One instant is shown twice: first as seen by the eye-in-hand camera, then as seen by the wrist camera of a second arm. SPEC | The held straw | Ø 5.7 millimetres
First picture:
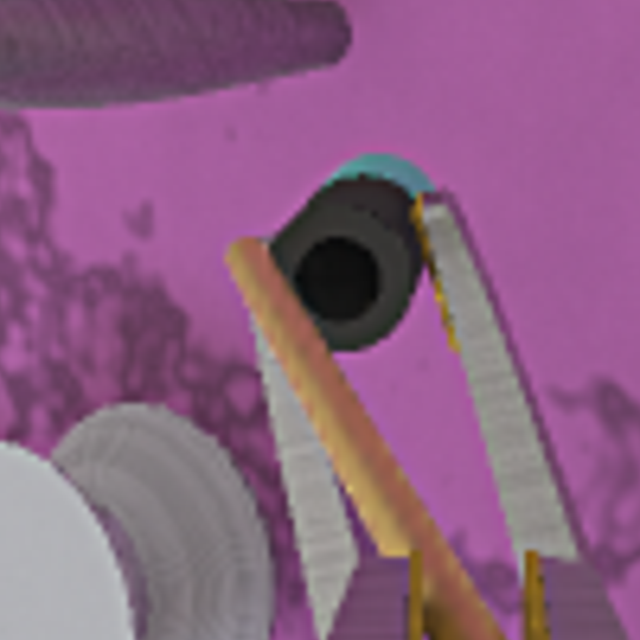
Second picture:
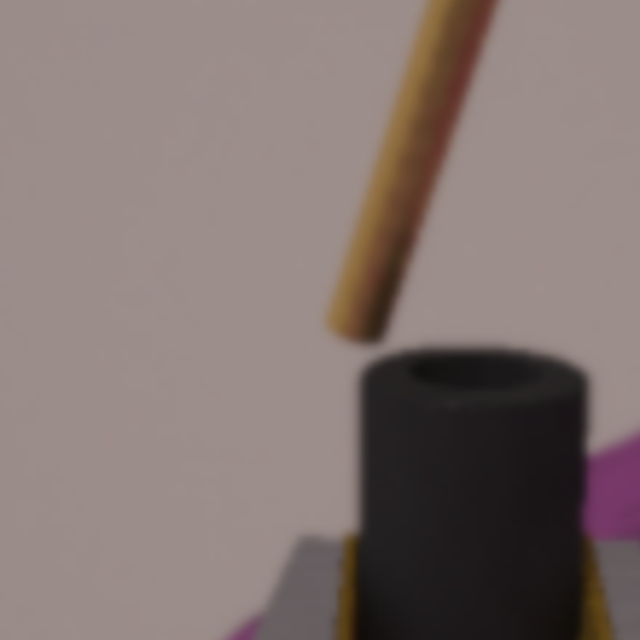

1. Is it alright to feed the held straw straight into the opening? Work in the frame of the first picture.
No. Swing the held straw's back end 18.8° left and 7.5° up in the image, pivoting on its leading end. Shift the held straw 1.19 cm right and 0.32 cm down in the image. Then slide it straight in.
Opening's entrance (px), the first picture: (338, 279)
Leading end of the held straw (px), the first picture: (246, 257)
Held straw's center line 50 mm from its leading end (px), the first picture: (325, 394)
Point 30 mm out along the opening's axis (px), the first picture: (309, 326)
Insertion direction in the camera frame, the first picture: [0.09, -0.20, 0.97]
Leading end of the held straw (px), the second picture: (355, 329)
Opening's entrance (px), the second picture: (475, 372)
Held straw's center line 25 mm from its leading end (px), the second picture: (438, 74)
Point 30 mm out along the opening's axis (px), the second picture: (485, 22)
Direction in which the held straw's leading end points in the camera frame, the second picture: [-0.29, 0.86, 0.41]
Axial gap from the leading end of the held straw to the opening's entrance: 0.21 cm
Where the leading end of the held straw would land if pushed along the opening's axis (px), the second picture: (355, 351)
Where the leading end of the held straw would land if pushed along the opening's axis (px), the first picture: (249, 254)
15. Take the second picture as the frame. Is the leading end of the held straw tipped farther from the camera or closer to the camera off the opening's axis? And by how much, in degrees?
Farther, 12.7°
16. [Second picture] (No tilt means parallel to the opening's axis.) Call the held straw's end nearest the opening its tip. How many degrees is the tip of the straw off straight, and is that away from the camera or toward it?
12.7°, away from the camera
